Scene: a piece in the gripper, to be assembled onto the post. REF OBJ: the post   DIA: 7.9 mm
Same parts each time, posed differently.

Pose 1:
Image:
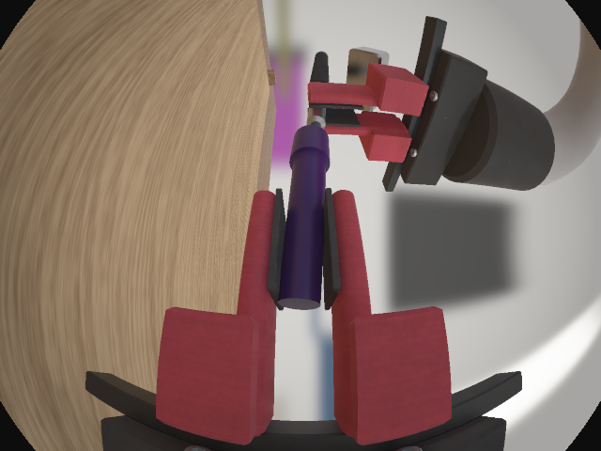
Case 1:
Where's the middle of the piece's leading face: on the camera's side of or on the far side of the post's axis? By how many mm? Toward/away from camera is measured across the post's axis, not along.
1.3 mm to the far side
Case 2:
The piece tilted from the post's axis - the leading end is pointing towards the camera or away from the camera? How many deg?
2 degrees away

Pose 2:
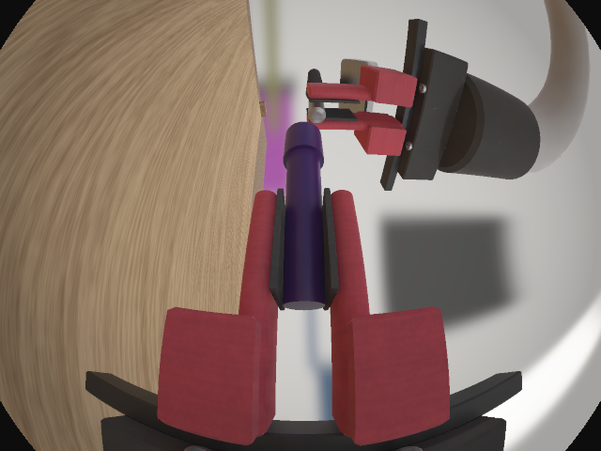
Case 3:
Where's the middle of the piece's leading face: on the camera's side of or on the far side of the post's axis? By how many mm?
3.0 mm to the far side
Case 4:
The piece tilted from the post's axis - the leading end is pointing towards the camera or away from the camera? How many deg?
9 degrees towards

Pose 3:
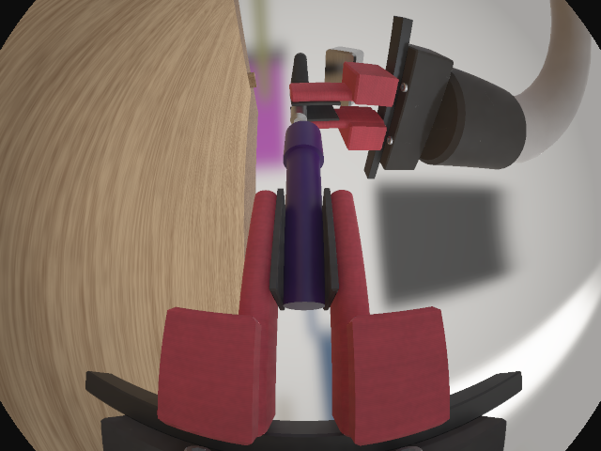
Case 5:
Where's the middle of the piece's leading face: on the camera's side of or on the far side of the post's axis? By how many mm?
4.6 mm to the camera's side
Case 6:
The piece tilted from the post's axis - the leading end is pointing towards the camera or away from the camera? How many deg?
1 degree towards

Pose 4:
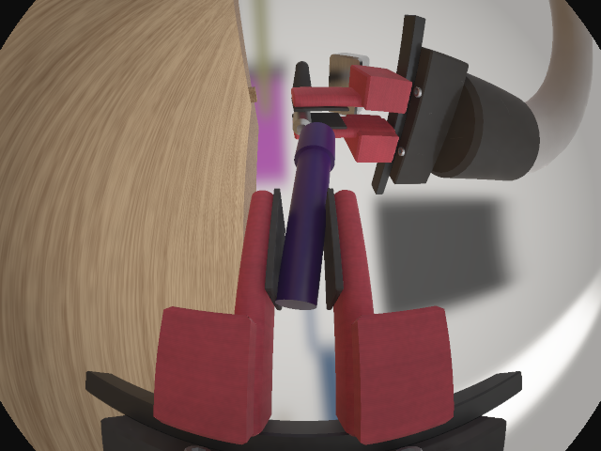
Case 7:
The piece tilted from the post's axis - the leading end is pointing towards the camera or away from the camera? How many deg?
3 degrees towards

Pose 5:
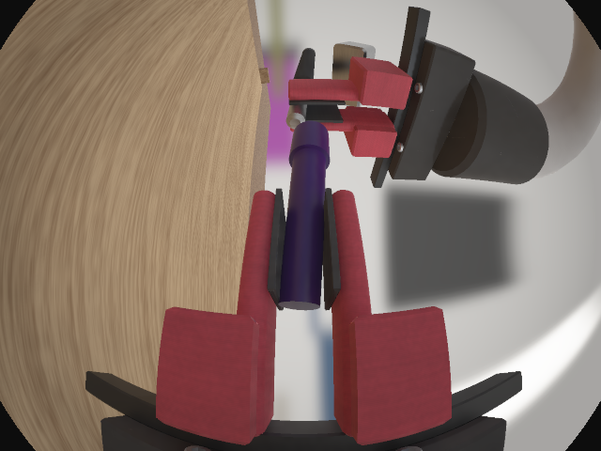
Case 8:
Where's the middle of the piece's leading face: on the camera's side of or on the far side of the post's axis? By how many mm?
0.3 mm to the far side
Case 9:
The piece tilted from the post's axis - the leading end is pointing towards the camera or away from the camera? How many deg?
0 degrees
